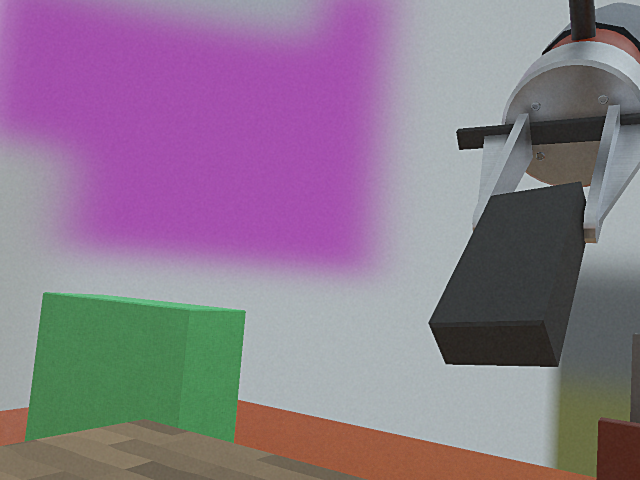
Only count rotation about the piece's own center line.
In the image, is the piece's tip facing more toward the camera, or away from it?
toward

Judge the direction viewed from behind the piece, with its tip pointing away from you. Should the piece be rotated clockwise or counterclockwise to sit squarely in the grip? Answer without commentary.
counterclockwise

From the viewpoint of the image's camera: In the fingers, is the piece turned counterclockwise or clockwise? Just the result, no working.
counterclockwise

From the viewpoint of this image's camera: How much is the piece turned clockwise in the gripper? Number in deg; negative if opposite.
-9

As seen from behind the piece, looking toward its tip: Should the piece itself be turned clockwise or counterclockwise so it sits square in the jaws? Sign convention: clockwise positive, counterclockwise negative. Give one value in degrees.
-9
